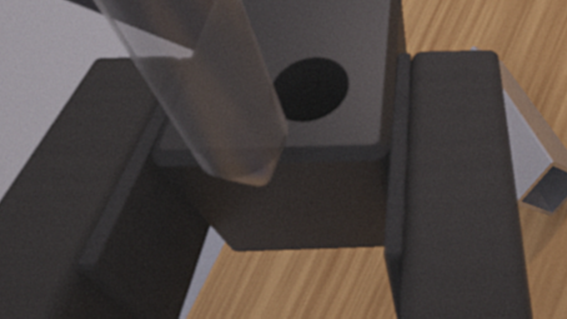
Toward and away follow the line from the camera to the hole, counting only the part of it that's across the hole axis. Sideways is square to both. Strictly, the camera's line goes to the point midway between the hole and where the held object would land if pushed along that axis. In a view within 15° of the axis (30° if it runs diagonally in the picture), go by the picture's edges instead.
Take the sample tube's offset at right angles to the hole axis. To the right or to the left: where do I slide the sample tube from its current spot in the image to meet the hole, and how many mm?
To the right, 9.2 mm
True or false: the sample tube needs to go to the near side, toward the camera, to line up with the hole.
False
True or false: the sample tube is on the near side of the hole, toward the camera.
True
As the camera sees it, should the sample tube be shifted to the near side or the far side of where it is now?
the far side
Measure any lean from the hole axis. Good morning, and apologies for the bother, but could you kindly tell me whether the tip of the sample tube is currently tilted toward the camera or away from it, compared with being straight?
Toward
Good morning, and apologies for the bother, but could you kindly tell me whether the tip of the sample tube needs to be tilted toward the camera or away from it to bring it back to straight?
Away
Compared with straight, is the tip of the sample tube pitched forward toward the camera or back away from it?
The tip is pitched forward toward the camera.
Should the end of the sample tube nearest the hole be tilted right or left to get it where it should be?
right
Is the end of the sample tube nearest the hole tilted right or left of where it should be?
left
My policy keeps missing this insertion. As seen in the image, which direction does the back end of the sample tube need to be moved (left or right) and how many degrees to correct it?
Left, 2 degrees
